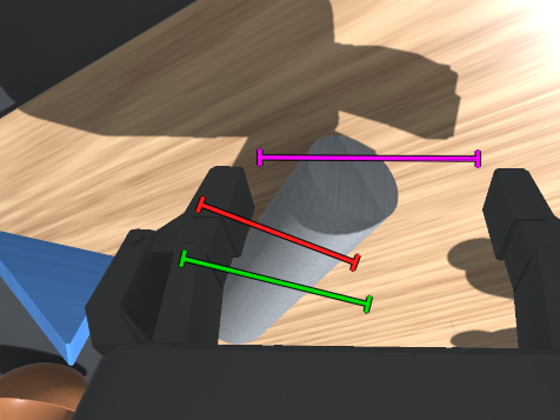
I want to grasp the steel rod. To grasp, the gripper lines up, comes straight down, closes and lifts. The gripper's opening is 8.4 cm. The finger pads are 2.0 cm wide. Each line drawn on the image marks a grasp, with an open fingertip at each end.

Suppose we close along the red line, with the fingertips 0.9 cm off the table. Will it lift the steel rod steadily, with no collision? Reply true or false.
true
